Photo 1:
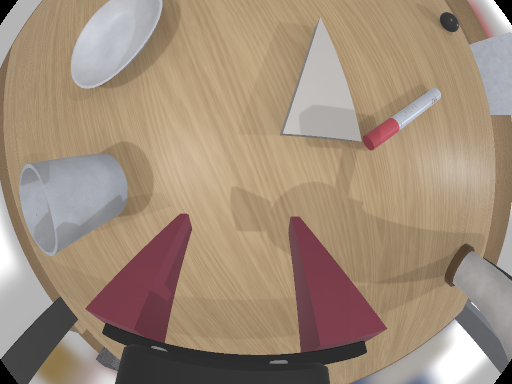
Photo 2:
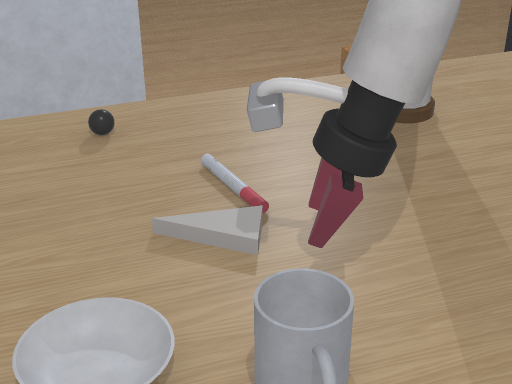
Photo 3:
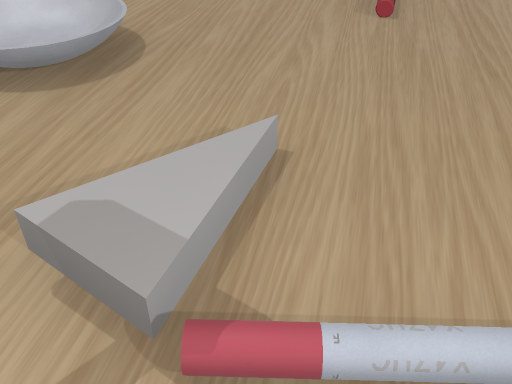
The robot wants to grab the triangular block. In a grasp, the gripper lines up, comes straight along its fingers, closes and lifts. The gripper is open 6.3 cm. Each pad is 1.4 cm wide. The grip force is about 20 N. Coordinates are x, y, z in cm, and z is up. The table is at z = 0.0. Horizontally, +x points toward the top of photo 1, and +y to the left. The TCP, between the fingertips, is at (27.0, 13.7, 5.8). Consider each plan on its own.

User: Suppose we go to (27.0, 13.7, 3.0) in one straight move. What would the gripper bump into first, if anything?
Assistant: Nothing

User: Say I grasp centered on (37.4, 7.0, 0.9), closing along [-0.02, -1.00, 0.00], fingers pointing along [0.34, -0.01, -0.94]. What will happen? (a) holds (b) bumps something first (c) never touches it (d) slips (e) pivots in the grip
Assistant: a

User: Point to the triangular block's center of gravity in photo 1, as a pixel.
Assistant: (321, 93)
